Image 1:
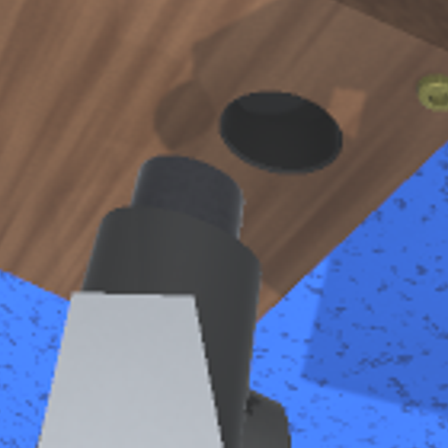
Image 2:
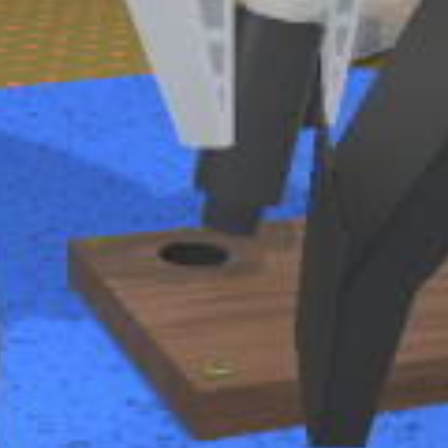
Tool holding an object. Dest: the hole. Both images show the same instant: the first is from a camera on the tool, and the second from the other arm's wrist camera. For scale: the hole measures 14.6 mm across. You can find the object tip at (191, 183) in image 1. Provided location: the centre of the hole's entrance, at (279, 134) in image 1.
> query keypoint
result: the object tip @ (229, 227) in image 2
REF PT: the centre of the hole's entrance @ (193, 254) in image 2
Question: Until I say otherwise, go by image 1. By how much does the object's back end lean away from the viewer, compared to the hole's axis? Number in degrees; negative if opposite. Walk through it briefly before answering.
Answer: If it were straight, the object would be seen about 57° from end-on
It's seen about 66° from end-on
Its back end leans 66 - 57 = 9° away from the viewer, so its tip points toward the viewer
Final answer: 9
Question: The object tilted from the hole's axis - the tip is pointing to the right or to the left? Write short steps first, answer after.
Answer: Tip at (191, 183)
10 mm back along its center line: (172, 276)
If it were straight, that would be at (178, 271)
The difference has a component of 6.1 px to the left
At about 9.42 px/mm, that's 6.1 / 9.42 = 0.6 mm
Its back end leans asin(0.6 / 10) = 3° that way, so its tip points to the right
Final answer: Right
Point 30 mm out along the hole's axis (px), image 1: (269, 426)
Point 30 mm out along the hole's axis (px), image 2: (200, 113)
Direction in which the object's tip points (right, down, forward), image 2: [-0.20, 0.90, 0.40]
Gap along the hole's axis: 8.7 mm
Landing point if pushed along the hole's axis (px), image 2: (226, 267)
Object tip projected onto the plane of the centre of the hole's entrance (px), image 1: (200, 119)
